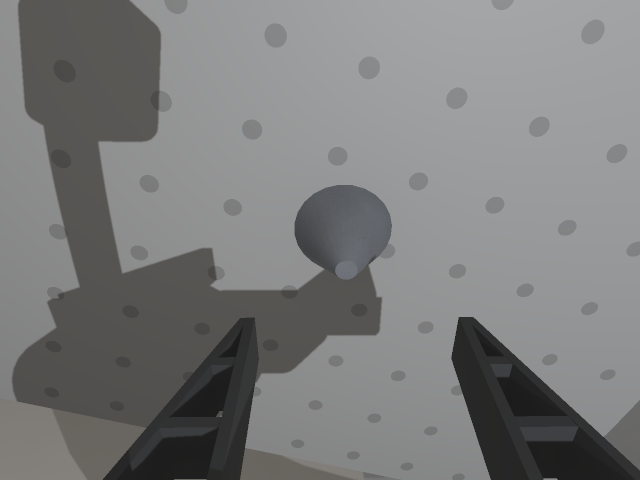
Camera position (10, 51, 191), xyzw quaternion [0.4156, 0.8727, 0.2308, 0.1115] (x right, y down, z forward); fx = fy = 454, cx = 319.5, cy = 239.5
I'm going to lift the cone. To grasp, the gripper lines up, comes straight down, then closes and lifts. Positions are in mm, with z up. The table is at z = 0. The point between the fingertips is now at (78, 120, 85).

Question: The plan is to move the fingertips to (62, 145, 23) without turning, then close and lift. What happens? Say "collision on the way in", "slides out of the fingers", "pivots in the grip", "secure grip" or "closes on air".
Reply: collision on the way in

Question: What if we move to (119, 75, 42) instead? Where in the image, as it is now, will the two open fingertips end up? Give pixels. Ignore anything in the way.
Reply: (117, 272) and (271, 271)

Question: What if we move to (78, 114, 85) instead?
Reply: (241, 330) and (442, 329)
